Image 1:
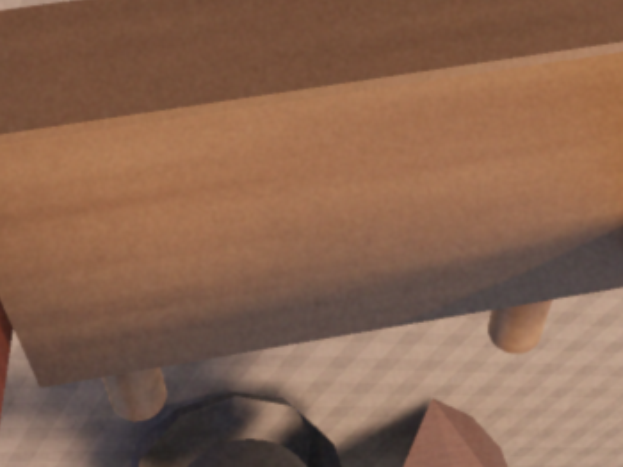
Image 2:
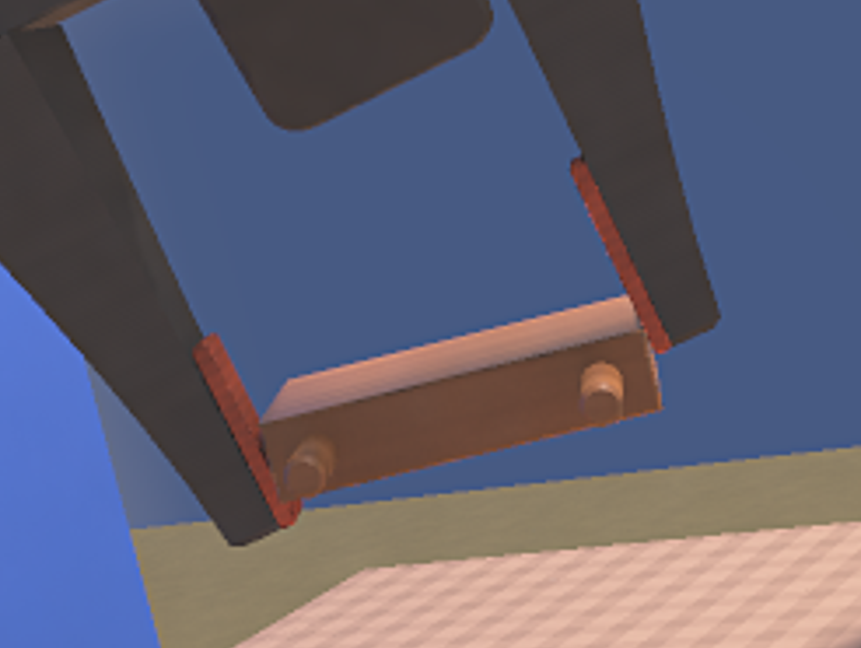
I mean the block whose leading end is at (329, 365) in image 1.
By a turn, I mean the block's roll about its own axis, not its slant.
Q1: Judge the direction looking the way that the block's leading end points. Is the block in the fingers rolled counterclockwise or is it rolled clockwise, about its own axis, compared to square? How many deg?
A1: 11° counterclockwise
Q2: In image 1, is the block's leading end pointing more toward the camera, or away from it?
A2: away
